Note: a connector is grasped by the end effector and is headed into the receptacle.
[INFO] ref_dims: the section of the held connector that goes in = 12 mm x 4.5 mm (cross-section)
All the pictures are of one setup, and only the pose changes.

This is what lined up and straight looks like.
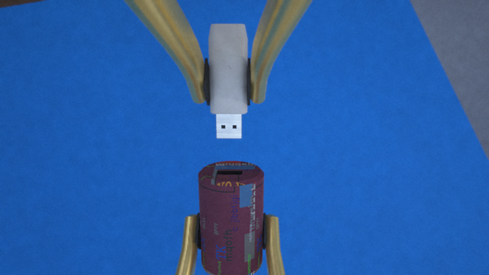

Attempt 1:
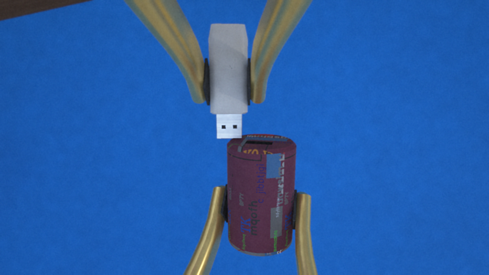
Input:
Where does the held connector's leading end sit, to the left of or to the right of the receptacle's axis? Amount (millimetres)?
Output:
left, 14 mm

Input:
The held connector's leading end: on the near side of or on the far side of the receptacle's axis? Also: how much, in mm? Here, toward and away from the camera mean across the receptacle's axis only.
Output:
far side, 4 mm

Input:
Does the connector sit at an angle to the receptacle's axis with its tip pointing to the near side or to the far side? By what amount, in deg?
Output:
0 degrees

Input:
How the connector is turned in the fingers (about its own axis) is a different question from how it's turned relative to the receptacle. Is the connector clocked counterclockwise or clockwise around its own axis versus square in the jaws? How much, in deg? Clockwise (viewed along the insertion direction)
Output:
counterclockwise, 5 degrees
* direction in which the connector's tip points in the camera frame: [0.00, 0.97, 0.24]

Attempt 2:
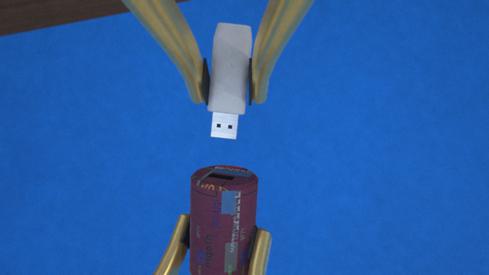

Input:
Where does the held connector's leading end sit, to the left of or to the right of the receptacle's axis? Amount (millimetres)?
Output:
right, 1 mm

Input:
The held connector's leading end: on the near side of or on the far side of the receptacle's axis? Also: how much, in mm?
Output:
far side, 1 mm

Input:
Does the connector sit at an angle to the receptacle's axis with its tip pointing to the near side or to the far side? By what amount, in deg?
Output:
near side, 4 degrees

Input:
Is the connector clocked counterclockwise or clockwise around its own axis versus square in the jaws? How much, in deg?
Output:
0 degrees
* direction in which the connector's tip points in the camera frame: [-0.11, 0.98, 0.14]

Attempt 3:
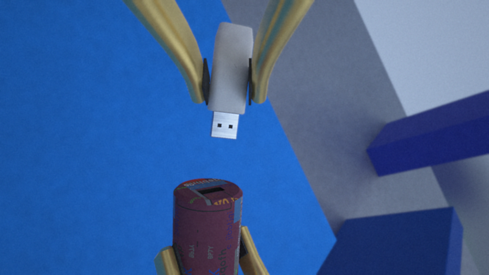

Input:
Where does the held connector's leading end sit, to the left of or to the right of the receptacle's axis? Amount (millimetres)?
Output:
right, 4 mm

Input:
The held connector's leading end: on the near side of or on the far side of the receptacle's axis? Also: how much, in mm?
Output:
far side, 3 mm

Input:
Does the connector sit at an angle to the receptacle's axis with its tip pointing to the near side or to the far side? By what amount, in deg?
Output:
near side, 4 degrees

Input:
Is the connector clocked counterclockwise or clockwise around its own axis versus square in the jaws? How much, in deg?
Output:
counterclockwise, 16 degrees
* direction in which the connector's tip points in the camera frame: [-0.13, 0.99, 0.10]

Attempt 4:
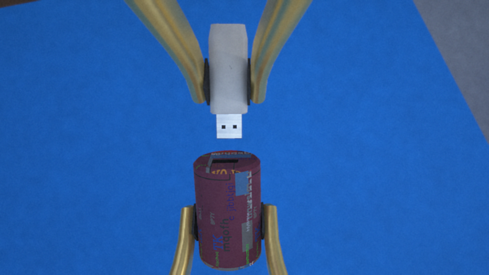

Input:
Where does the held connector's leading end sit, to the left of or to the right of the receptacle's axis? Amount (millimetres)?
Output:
right, 2 mm

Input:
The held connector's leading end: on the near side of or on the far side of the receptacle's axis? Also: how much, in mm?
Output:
far side, 2 mm

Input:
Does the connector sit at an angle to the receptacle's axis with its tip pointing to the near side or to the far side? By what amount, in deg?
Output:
0 degrees

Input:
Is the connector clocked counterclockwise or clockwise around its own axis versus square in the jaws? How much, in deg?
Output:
counterclockwise, 4 degrees
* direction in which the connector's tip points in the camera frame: [0.00, 0.97, 0.24]
